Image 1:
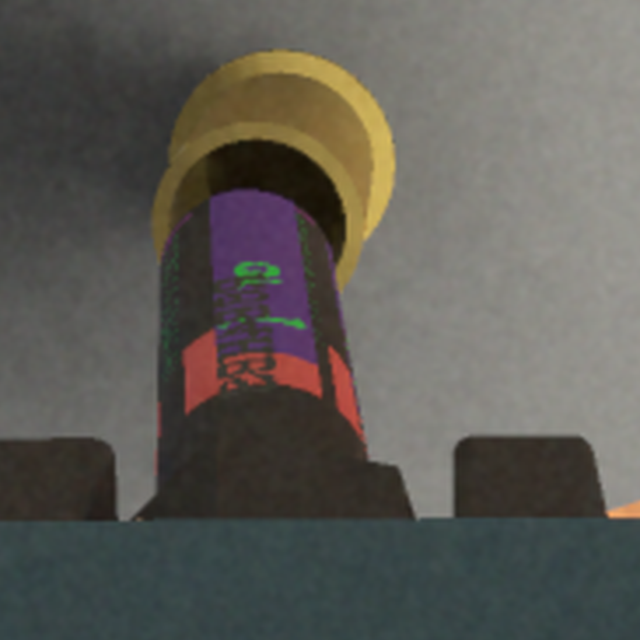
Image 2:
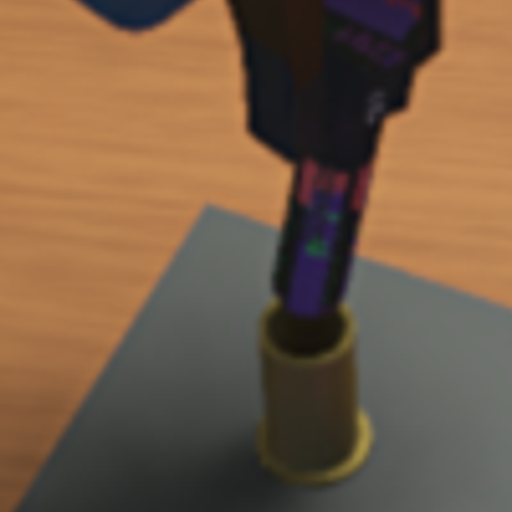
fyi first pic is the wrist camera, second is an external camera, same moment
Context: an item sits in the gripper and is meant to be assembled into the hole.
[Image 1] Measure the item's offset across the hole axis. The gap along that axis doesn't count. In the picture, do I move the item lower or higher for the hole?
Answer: Move it higher in the picture.

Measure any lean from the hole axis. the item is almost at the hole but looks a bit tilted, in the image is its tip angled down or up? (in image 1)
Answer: its tip is angled up.

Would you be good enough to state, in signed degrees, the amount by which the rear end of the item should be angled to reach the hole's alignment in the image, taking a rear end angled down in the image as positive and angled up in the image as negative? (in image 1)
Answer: -8°

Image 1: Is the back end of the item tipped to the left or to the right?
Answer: right

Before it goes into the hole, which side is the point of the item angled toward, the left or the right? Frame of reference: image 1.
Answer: It's angled toward the left.
